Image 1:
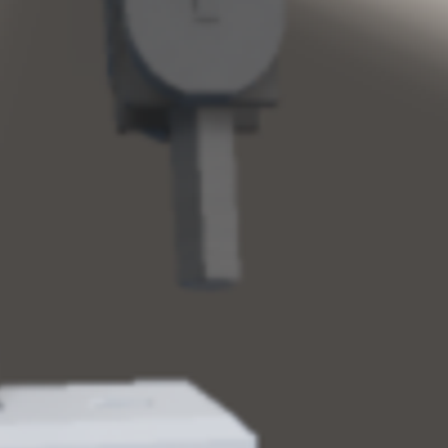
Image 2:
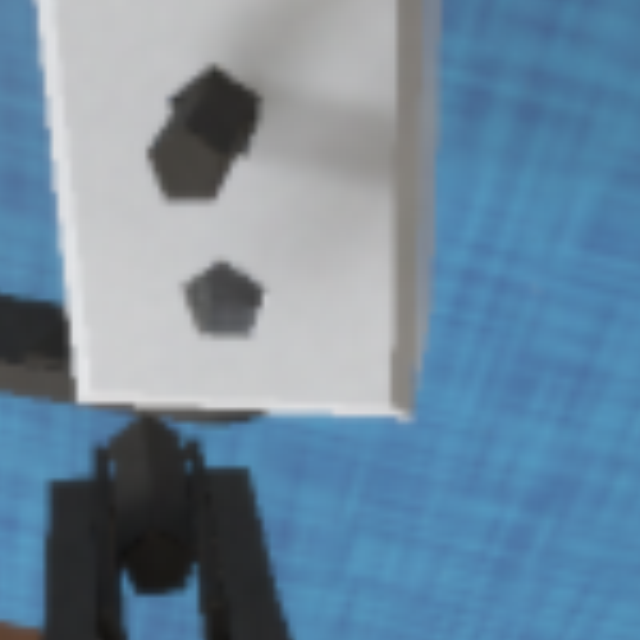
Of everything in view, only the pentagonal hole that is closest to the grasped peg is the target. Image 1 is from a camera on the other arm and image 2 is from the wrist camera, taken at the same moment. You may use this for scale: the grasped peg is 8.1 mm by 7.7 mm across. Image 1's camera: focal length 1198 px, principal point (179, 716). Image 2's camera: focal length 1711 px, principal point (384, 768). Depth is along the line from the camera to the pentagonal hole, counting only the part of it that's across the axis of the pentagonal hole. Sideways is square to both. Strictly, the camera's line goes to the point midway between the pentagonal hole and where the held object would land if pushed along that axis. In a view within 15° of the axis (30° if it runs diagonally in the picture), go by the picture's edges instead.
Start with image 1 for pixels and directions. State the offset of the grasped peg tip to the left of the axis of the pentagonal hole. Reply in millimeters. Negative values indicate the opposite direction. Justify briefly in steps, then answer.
Tip at (209, 286), pentagonal hole at (122, 401)
Gap along the axis ≈ 15.2 mm
Pushed straight in, it lands at (210, 405)
Its miss has a component of 87.1 px to the right
Scale that way ≈ 7.3 px/mm
Offset = 87.1 / 7.3 = 11.9 mm
=> -11.9

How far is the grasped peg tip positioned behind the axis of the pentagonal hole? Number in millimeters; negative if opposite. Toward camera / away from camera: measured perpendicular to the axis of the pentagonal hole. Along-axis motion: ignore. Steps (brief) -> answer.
Image 1: tip at (209, 286), pentagonal hole at (122, 401)
Image 2: tip at (146, 445), pentagonal hole at (224, 301)
Let g be the gap along the axis, d the offset away from image 1's camera, and s the offset to the right in image 1
s ≈ 11.9 mm
In image 1 it looks 14.4 mm out along the axis: 0.99 g + 0.13 d = 14.4
In image 2 it looks -1.7 mm across the axis (right is positive): 0.96 d + 0.27 s = -1.7
Solving: g = 15.2 mm, d = -5.1 mm
=> -5.1

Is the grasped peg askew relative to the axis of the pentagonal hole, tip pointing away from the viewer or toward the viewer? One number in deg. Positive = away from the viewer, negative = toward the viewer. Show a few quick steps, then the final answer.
If it were straight, the grasped peg would be seen about 87° from end-on
It's seen about 101° from end-on
Its rear end leans 101 - 87 = 14° away from the viewer, so its tip points toward the viewer
=> -14

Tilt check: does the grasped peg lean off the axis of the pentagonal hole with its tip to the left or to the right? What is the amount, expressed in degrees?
right, 2°
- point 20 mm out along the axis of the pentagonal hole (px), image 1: (118, 247)
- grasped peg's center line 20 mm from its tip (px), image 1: (201, 122)
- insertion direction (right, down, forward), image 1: [0.01, 0.92, 0.38]
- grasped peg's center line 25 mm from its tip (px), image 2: (157, 556)
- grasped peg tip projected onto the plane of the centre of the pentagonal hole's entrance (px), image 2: (171, 388)
